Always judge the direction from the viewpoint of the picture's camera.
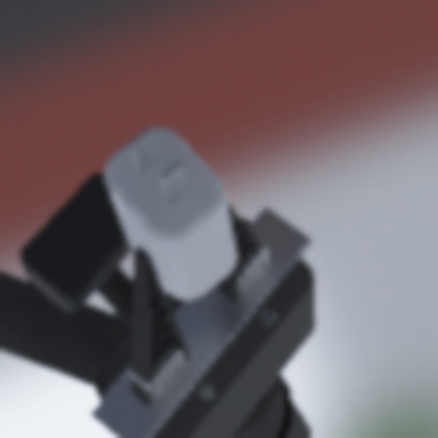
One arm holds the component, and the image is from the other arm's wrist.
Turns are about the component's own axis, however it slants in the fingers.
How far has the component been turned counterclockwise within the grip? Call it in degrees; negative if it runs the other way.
-11
